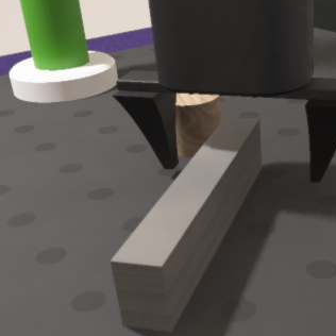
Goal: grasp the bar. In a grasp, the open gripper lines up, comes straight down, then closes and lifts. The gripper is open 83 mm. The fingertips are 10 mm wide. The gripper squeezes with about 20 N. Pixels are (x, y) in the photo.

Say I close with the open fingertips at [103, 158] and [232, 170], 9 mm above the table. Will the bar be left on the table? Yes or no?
Yes
